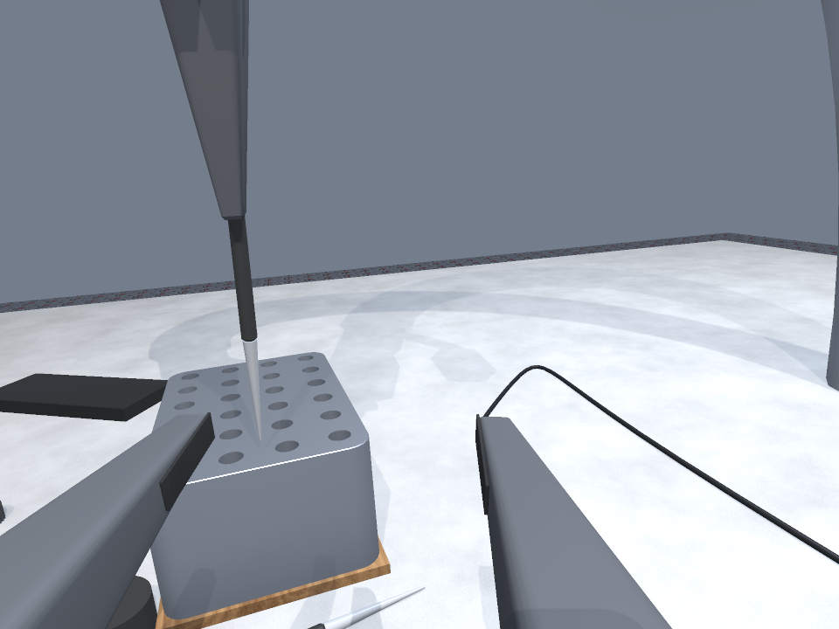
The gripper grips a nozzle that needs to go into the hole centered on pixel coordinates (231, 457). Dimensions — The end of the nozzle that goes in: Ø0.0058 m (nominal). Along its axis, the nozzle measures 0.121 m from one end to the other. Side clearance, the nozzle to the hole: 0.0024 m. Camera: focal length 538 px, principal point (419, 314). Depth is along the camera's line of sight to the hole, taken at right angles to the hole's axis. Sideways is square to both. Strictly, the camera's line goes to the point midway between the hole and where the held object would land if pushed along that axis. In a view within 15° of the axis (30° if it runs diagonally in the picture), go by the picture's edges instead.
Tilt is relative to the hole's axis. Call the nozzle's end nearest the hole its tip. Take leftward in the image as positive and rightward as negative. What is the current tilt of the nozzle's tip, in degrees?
2°
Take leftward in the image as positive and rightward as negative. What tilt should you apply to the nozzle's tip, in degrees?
-2°
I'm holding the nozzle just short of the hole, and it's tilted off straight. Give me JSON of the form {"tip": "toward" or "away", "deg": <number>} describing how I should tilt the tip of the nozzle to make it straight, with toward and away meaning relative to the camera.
{"tip": "toward", "deg": 4}
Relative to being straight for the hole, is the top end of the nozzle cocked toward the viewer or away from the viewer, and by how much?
Toward the viewer, 4°
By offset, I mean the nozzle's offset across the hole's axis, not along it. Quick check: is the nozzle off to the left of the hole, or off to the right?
It's off to the right.
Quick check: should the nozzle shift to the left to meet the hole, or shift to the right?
It should shift to the left.
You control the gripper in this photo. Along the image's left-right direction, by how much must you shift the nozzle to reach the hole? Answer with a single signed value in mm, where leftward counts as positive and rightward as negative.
+13.3 mm
